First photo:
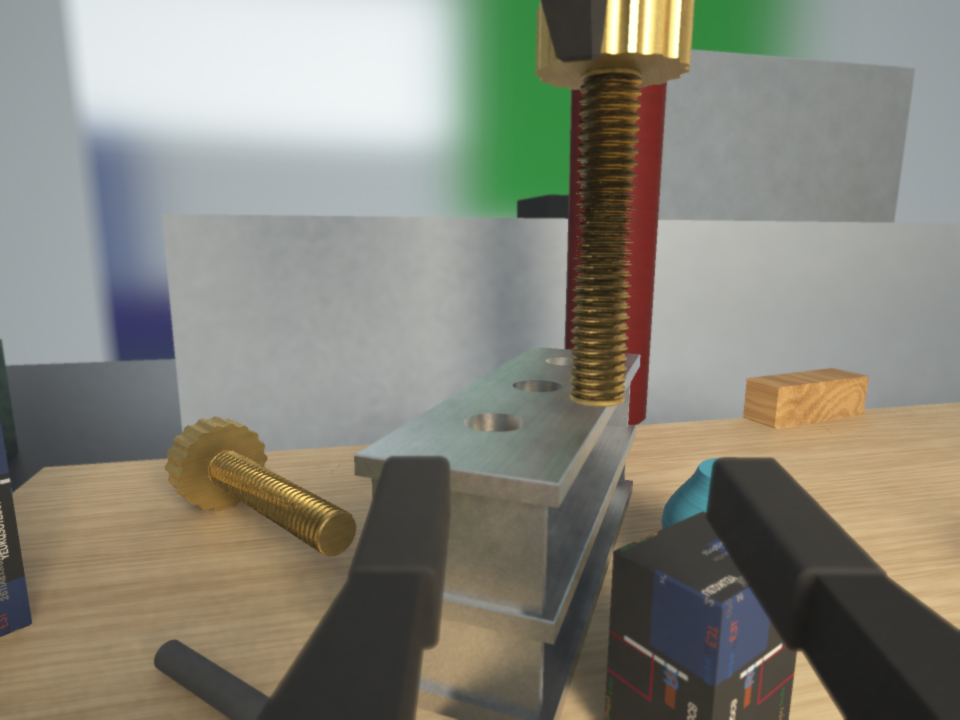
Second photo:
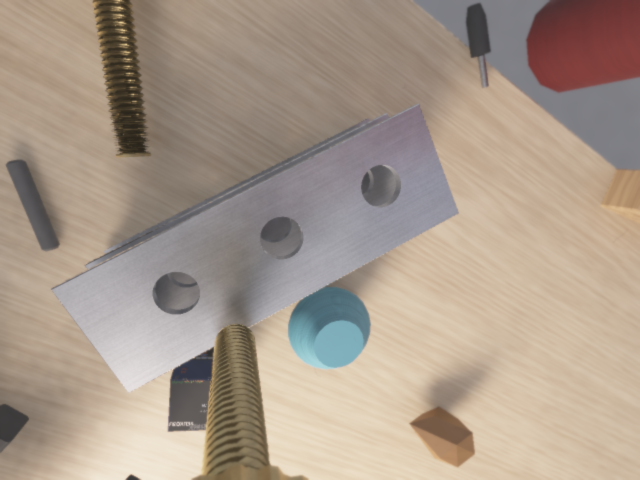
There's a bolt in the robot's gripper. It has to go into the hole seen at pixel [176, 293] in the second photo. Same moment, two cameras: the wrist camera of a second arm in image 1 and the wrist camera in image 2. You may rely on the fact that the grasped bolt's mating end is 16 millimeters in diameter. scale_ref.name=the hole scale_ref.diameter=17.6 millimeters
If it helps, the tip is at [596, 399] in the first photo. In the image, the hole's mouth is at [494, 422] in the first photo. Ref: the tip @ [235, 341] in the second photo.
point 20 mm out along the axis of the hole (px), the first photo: [495, 353]
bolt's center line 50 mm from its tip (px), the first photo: [604, 218]
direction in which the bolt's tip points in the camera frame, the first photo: [-0.01, 0.98, 0.20]
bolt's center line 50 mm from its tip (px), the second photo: [235, 424]
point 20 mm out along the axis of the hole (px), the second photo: [168, 313]
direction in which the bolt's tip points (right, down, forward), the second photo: [-0.22, -0.20, 0.96]
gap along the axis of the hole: 6.5 mm
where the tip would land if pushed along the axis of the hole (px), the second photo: [235, 334]
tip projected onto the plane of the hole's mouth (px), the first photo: [595, 421]

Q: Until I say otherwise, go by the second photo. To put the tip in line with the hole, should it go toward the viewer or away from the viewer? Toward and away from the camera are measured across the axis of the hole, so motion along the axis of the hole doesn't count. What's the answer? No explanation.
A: toward

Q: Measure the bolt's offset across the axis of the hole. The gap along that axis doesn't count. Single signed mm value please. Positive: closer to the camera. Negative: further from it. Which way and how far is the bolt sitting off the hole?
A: -14.4

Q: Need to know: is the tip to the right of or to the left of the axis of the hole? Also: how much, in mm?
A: right, 25.0 mm

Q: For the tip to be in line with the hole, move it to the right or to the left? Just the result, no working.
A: left
